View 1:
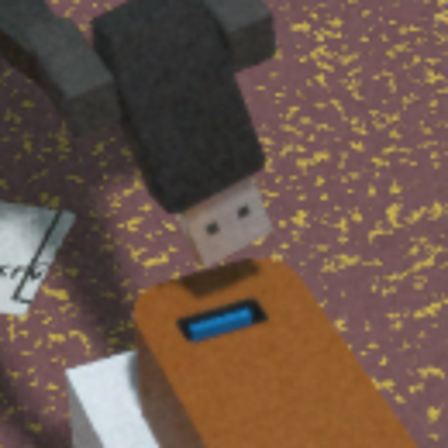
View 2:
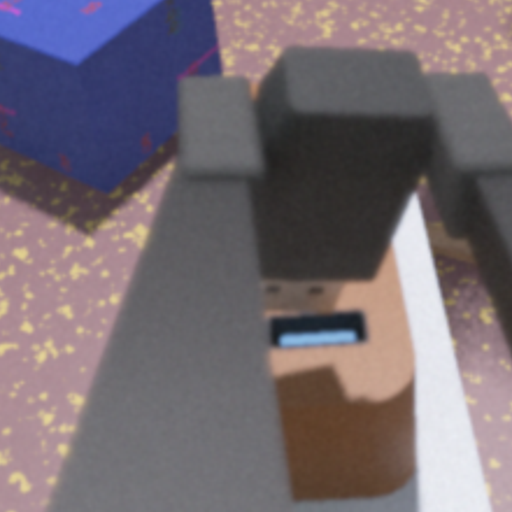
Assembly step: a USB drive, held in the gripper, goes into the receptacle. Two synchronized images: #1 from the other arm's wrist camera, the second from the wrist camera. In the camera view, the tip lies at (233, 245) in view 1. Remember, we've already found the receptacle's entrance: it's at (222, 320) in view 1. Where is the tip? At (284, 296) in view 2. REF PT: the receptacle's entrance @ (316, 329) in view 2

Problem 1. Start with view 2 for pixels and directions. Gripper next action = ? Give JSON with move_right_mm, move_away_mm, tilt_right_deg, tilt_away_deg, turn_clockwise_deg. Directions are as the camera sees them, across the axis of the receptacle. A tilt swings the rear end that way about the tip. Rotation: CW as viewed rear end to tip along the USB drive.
{"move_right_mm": 3.7, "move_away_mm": 3.6, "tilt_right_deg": -13, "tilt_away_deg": 14, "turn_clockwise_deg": 3}
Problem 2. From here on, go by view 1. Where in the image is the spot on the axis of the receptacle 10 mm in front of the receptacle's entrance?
(221, 270)
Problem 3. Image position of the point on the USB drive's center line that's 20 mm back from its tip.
(190, 135)
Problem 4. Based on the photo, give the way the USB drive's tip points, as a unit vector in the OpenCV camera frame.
[0.33, 0.79, 0.51]
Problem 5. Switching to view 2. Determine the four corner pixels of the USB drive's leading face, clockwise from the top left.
(235, 279), (329, 281), (333, 313), (237, 312)
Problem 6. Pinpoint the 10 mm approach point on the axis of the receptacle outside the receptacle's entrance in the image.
(311, 277)
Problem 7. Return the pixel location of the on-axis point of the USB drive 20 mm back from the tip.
(314, 206)
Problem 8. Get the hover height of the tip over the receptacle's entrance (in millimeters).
10.9
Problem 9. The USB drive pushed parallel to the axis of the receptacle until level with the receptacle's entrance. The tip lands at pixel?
(291, 353)
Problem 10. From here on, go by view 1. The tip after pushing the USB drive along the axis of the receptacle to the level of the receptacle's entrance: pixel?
(234, 299)
